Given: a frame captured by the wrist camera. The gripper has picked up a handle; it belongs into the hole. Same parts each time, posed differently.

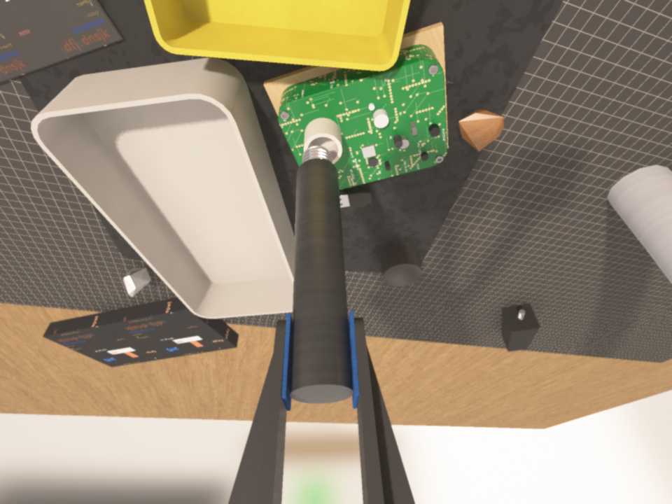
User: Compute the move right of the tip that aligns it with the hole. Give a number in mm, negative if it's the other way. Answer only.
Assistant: 3.0
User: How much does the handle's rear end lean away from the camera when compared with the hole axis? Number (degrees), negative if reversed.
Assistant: 0
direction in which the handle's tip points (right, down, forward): [-0.05, -0.78, 0.63]
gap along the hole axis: 11.1 mm

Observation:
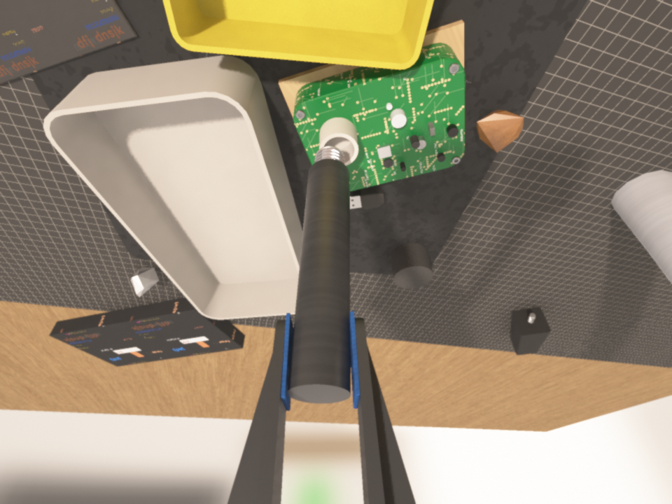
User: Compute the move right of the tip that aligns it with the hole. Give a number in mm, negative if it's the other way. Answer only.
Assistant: 4.8
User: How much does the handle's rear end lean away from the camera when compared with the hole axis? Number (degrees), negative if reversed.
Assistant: 0
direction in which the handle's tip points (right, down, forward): [0.02, -0.78, 0.63]
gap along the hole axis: 7.6 mm

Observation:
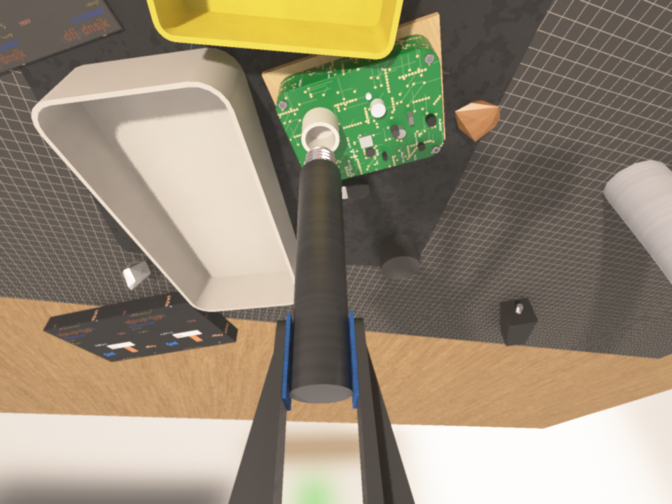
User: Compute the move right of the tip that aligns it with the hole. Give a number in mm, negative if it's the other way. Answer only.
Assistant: 0.0
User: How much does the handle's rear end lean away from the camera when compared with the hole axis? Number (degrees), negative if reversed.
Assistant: 0
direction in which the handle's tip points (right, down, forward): [-0.03, -0.77, 0.63]
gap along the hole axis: 17.3 mm
